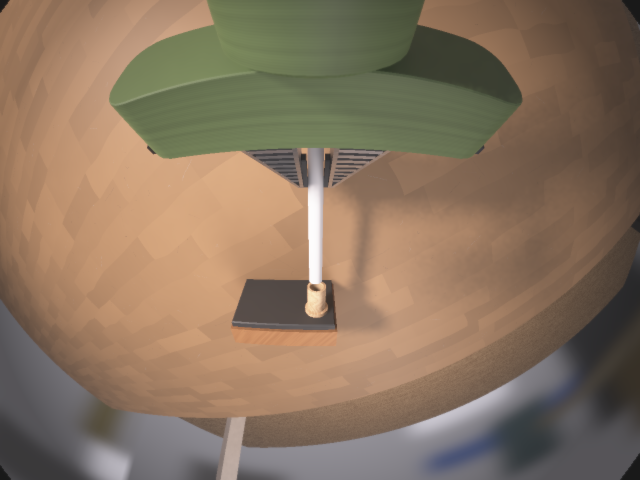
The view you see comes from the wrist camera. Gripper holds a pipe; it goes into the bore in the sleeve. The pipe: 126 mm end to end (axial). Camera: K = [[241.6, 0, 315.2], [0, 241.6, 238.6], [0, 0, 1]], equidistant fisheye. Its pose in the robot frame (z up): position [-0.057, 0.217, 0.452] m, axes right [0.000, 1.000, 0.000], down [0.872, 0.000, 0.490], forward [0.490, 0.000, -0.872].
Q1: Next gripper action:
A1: Move the pipe 1 mm right. Then guide it straight in.

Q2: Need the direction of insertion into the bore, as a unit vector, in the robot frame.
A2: [1.00, 0.00, 0.00]

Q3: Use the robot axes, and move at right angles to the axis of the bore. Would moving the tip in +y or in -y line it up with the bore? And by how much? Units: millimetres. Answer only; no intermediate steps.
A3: +y, 1 mm

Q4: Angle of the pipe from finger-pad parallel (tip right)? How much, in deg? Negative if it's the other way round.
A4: 0

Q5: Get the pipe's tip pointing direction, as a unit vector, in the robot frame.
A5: [1.00, 0.00, 0.00]

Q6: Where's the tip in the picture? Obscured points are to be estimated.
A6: [315, 280]

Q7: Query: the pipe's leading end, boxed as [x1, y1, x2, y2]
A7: [309, 276, 321, 284]

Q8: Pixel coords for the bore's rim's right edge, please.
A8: [322, 286]

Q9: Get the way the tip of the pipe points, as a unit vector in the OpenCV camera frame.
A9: [0.00, 0.87, 0.49]

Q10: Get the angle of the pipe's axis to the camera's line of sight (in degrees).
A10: 51 deg

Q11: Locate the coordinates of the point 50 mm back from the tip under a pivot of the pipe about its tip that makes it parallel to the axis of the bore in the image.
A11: [315, 213]

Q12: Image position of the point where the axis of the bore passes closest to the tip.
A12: [316, 280]

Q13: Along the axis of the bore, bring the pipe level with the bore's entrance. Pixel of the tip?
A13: [315, 286]

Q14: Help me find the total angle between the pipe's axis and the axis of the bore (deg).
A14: 0 deg
